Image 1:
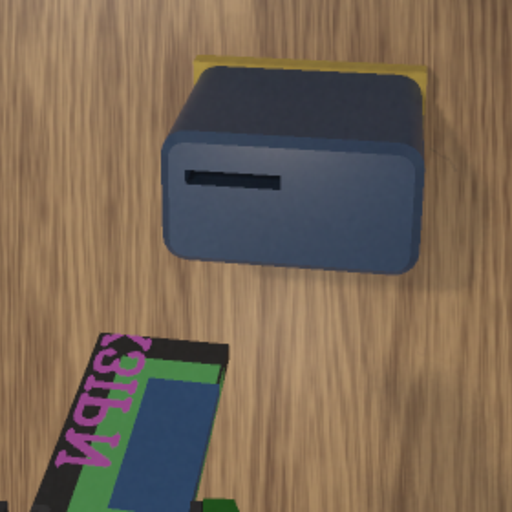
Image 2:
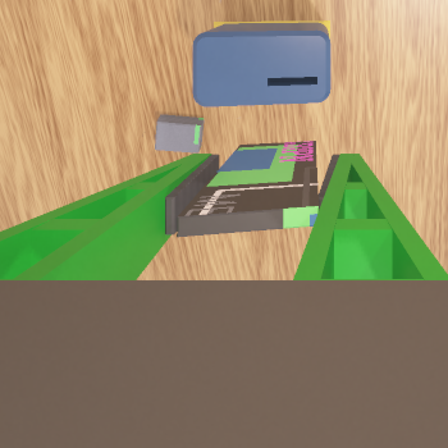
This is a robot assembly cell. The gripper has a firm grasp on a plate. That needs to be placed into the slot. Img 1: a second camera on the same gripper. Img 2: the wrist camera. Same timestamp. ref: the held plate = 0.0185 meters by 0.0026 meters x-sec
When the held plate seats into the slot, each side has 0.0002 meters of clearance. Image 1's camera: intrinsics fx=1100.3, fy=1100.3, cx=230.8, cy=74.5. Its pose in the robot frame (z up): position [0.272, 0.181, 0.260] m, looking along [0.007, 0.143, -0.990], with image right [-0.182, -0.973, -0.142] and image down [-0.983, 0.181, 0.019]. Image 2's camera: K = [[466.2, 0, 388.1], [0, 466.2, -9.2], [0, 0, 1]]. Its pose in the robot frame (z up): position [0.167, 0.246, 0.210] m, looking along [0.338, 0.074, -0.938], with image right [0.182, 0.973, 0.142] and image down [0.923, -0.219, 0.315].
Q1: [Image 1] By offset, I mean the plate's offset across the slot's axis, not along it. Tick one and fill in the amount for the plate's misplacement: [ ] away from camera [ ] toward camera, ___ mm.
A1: Toward camera, 3.5 mm
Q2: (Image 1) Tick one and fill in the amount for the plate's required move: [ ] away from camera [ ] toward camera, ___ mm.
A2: Away from camera, 3.5 mm
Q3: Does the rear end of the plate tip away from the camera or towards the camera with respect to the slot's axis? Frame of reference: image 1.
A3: Away
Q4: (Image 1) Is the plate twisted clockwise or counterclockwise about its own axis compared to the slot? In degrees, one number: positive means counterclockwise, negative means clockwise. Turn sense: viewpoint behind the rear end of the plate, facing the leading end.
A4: 0
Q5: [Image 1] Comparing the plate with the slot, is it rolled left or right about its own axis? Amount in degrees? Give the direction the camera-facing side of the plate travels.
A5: 0°
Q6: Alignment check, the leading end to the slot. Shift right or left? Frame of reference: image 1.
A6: Right
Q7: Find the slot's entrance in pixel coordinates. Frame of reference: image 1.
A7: [232, 180]
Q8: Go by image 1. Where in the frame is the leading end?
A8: [164, 344]
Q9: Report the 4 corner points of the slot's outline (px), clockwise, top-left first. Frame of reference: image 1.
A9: [184, 169], [280, 175], [280, 190], [185, 184]
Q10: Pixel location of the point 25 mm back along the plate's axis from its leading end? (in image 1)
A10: [120, 485]
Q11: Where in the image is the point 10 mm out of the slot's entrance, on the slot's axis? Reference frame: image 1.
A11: [224, 201]
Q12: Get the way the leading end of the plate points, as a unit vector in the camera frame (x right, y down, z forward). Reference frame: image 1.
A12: [0.16, -0.47, 0.87]
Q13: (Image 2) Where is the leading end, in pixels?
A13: [278, 147]
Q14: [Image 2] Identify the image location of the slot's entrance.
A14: [292, 81]
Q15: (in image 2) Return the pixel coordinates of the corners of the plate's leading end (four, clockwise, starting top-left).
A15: [240, 144], [315, 140], [315, 151], [240, 155]
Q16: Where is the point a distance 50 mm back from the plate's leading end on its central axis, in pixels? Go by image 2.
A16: [254, 209]
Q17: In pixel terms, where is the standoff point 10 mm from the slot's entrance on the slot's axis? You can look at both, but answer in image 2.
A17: [290, 86]
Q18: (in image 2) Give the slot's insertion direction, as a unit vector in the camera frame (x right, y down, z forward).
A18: [-0.15, -0.01, 0.99]
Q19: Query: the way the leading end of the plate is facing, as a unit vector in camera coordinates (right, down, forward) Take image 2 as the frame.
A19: [-0.16, 0.15, 0.98]
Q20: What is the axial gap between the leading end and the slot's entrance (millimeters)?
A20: 64.2 mm
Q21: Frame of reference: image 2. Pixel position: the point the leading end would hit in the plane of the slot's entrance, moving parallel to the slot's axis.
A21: [292, 90]
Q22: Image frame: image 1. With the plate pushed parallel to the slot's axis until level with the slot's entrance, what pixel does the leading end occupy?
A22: [232, 162]
